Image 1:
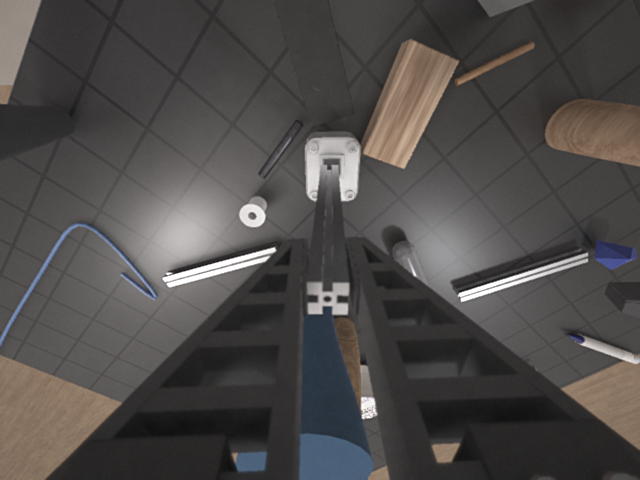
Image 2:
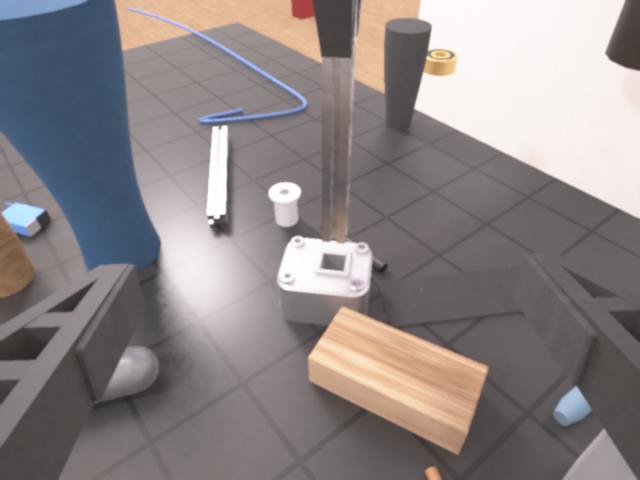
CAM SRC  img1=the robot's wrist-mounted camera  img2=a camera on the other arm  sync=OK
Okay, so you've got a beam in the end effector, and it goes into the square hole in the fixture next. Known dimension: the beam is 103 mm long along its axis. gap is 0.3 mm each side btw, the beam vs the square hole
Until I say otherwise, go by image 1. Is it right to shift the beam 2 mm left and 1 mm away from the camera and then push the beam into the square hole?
No. That move goes the wrong way. Tilt the beam's tail end 2° right, pivoting on its tip. Shift the beam 2 mm right and 1 mm away from the camera. Then push it straight in.
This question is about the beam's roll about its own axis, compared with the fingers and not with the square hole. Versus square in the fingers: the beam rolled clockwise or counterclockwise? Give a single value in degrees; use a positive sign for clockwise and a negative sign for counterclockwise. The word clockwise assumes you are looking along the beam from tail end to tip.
0
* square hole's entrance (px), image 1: (331, 167)
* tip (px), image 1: (329, 173)
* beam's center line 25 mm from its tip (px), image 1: (329, 188)
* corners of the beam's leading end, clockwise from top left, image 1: (320, 165), (338, 165), (337, 182), (320, 182)
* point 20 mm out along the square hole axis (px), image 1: (333, 177)
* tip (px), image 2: (334, 235)
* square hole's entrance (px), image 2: (333, 260)
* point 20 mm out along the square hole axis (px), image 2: (333, 228)
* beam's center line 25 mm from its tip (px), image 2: (336, 188)
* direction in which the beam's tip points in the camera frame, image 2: [0.00, 0.76, 0.65]
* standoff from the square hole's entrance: 14 mm
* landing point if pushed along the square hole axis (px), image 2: (334, 257)
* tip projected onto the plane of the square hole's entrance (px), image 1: (328, 167)
